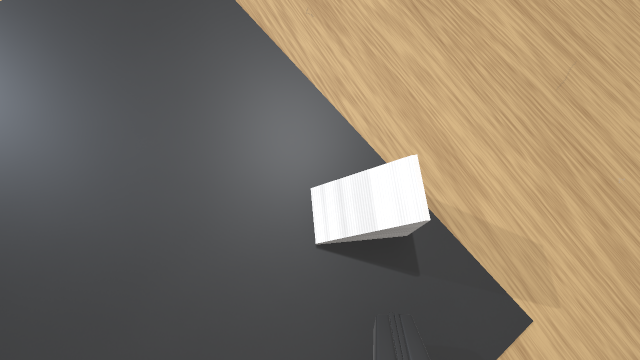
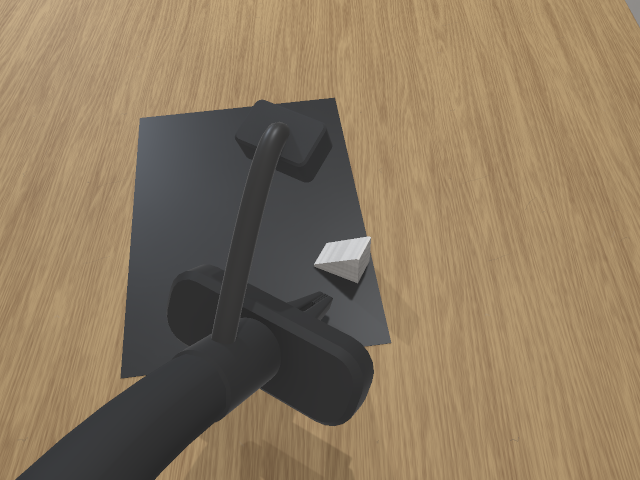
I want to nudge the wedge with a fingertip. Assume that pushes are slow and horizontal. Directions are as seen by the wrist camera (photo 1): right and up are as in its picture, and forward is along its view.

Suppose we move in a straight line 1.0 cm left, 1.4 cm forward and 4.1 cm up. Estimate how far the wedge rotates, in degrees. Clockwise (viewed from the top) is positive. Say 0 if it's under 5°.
20
